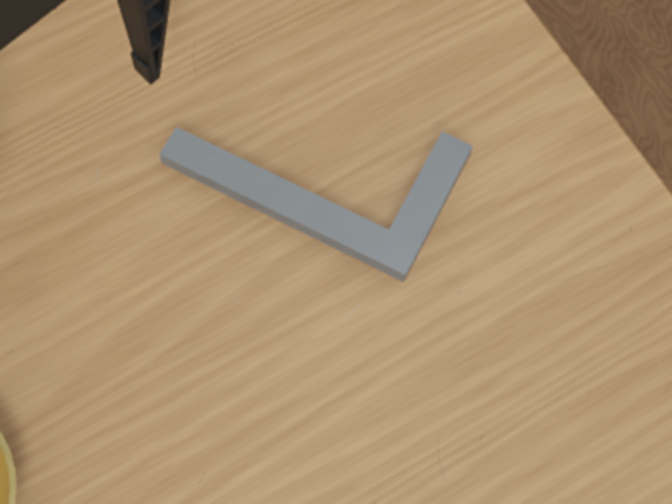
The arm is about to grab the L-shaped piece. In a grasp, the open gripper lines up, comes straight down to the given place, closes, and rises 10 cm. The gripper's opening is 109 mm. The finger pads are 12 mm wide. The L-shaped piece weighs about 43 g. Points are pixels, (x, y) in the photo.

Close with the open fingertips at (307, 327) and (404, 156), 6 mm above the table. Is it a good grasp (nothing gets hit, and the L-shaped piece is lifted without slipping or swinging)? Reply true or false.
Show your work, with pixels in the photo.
Way in: clear.
The fingers overlap it by 6 mm from their tips.
Width at the pads: 17 mm
Once gripped, the pads press on it head-on.
Weight: about 43 g
Center of mass: (331, 199), 26 mm horizontally from the middle of where it's gripped
The pads can hold that.
Answer: true
